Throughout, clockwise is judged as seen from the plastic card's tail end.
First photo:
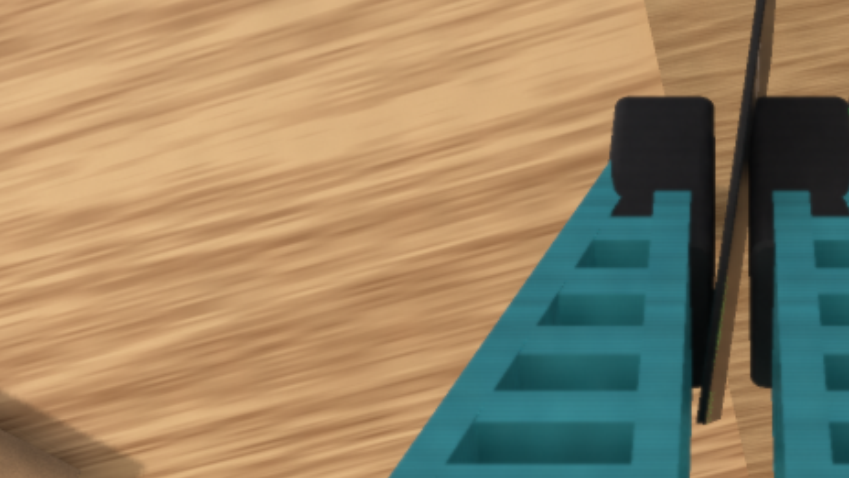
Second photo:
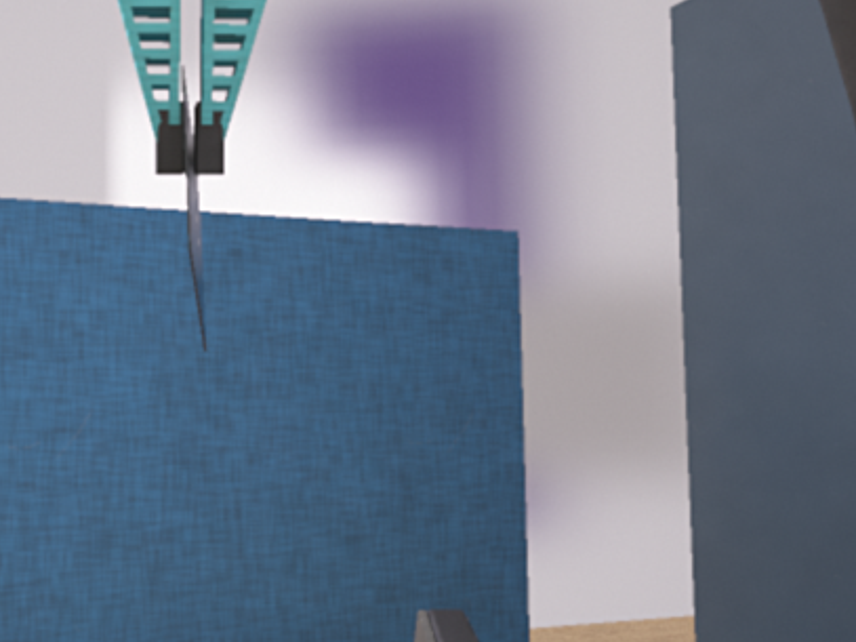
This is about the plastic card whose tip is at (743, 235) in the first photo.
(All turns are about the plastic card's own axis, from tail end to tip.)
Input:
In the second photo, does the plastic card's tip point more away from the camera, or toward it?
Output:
Toward

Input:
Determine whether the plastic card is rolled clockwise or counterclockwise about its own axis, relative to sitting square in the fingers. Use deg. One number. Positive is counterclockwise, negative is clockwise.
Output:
-8
